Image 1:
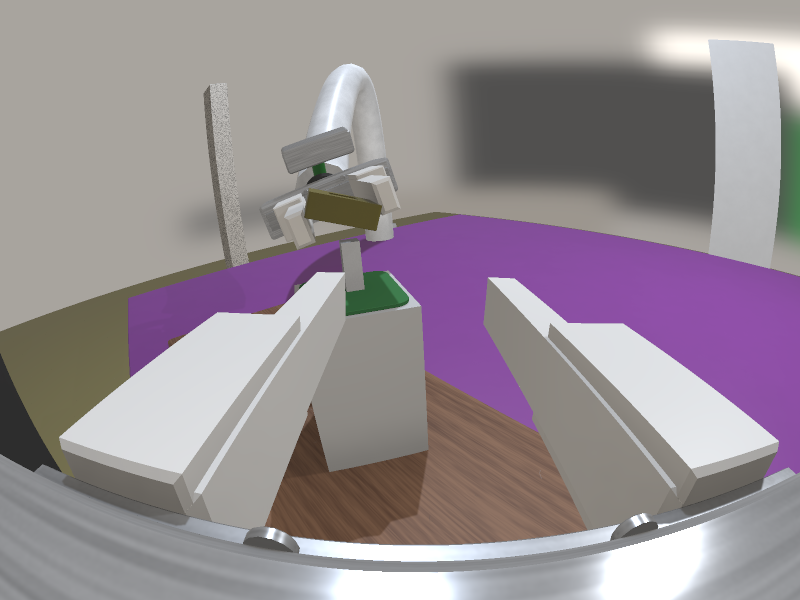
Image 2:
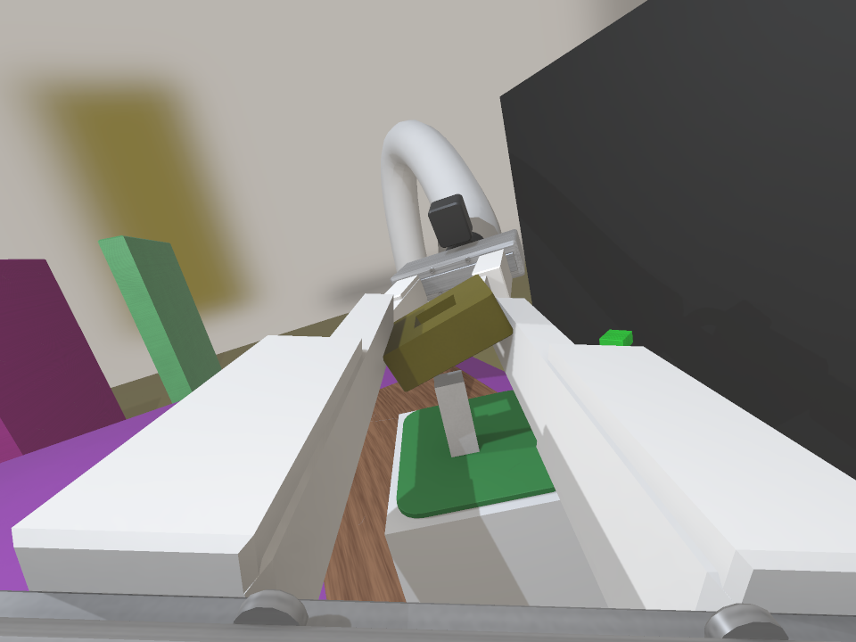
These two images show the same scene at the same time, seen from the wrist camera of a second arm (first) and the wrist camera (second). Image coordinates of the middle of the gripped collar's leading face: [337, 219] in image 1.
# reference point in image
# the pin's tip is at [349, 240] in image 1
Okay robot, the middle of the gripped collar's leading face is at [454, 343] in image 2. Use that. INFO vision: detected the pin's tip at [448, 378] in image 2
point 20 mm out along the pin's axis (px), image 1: [345, 207]
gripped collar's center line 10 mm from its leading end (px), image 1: [341, 203]
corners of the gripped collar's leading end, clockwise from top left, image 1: [304, 210], [365, 221], [377, 231], [304, 218]
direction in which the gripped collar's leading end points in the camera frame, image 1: [-0.23, 0.93, 0.28]
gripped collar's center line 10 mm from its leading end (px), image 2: [440, 320]
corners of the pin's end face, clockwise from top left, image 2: [433, 375], [461, 369], [464, 381], [434, 388]
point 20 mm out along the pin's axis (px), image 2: [436, 329]
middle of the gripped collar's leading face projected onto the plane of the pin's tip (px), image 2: [461, 376]
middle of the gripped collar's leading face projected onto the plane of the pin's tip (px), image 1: [340, 241]

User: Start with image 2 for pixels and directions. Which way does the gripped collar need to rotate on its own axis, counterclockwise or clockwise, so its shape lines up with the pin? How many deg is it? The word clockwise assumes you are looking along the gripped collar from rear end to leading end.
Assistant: counterclockwise, 1 degree

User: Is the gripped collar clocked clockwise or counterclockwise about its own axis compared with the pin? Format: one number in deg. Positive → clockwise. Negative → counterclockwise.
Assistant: 1

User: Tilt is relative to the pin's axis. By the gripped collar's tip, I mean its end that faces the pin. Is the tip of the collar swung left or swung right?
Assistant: It's swung right.

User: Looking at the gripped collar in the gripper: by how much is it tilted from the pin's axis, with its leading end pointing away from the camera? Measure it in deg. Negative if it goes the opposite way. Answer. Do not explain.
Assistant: -1

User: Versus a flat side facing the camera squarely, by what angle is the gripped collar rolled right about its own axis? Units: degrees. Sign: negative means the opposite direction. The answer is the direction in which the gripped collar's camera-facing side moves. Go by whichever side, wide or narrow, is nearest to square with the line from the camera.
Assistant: -7

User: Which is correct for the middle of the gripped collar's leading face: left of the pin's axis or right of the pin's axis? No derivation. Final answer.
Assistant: right

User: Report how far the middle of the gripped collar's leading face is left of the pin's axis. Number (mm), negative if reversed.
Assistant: -5

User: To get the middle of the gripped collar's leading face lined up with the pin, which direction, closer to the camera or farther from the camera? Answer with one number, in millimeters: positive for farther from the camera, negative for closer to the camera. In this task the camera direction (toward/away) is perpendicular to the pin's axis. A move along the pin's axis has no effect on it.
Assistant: 0

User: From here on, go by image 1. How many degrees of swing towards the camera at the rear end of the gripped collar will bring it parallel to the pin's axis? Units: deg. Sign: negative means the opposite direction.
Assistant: 1

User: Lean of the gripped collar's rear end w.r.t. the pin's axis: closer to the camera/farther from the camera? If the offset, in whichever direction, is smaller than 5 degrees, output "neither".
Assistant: neither
